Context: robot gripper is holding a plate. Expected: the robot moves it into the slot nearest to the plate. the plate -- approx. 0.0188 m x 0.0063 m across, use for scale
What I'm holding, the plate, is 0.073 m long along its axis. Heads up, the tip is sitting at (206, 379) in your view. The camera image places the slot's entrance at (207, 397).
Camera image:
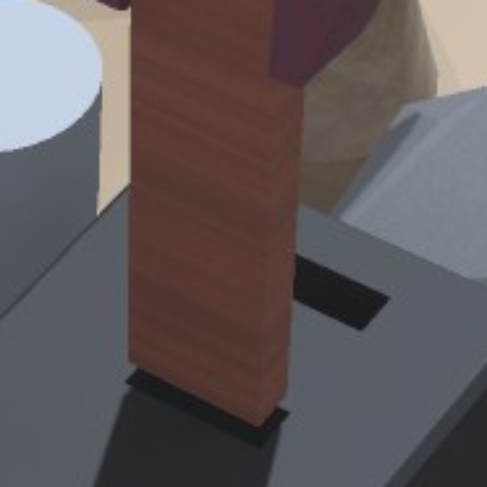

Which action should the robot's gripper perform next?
It's lined up and straight, so slide it straight in.
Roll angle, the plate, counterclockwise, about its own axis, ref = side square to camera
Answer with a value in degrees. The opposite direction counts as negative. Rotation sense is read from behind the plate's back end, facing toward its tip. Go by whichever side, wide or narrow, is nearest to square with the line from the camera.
-32
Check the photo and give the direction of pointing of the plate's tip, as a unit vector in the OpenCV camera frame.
[0.02, 0.67, 0.74]
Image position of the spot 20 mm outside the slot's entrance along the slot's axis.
(208, 281)
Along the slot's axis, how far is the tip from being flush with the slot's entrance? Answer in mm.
3.3 mm
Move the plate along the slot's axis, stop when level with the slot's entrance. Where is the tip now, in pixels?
(206, 397)
